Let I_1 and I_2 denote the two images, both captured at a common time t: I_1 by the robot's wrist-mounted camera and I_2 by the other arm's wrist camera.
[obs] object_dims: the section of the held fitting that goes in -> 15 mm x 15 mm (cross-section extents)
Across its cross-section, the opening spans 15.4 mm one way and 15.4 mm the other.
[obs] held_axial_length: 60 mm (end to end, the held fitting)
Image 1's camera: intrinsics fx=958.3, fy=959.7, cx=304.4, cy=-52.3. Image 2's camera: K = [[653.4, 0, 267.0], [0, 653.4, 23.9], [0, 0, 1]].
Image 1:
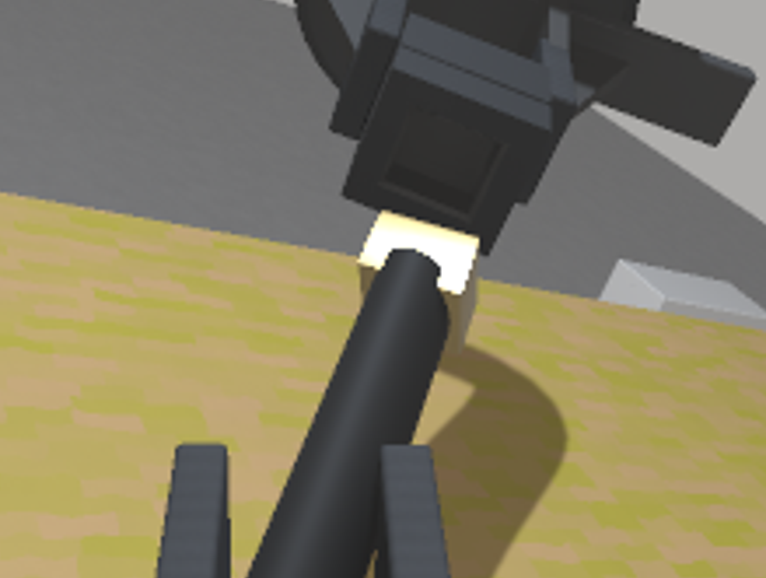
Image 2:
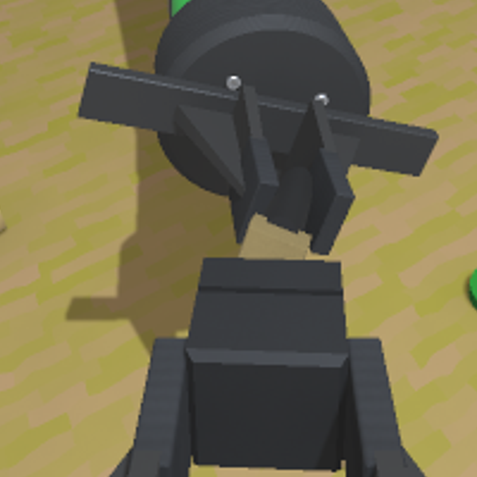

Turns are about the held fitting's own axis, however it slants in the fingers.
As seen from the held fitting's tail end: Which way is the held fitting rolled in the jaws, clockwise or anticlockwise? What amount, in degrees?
6° anticlockwise
